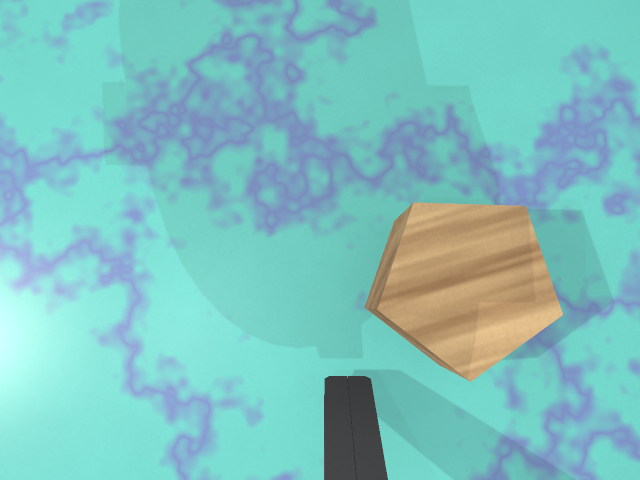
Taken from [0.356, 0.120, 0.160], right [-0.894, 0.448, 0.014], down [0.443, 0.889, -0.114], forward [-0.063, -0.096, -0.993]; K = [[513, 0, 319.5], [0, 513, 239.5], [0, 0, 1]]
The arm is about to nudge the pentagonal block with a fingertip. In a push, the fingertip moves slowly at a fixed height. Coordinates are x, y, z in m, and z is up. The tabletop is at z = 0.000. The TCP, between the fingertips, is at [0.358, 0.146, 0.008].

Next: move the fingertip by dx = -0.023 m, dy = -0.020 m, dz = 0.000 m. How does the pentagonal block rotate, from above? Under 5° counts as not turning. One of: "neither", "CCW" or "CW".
CW
